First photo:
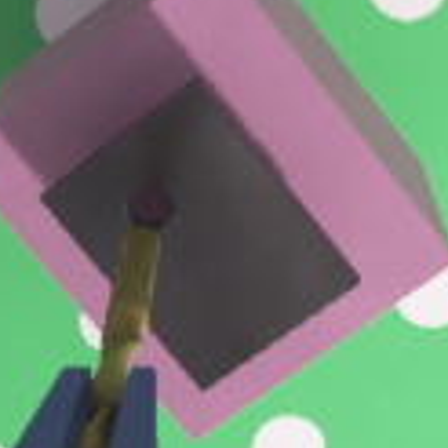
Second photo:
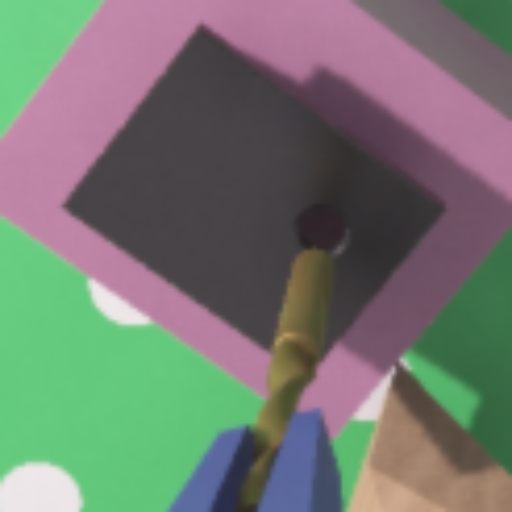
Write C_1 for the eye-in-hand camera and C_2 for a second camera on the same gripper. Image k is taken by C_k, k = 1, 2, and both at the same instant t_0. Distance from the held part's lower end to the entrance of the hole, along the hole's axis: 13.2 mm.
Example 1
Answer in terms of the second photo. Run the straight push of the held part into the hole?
Yes. It's lined up and straight, so guide it straight in.
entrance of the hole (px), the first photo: [148, 210]
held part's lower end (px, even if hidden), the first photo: [141, 242]
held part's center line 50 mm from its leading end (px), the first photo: [107, 414]
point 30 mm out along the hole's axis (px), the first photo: [129, 289]
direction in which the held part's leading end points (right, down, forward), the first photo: [0.00, -0.22, 0.98]
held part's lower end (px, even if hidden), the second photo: [314, 266]
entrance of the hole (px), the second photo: [321, 231]
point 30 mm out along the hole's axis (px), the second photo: [306, 319]
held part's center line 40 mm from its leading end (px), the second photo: [284, 412]
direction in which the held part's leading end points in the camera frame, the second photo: [0.00, -0.22, 0.98]
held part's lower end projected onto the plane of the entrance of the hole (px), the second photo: [320, 231]
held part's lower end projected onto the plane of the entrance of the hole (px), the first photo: [149, 209]

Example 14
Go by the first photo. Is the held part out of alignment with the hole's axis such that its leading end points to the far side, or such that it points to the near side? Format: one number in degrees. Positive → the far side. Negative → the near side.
0
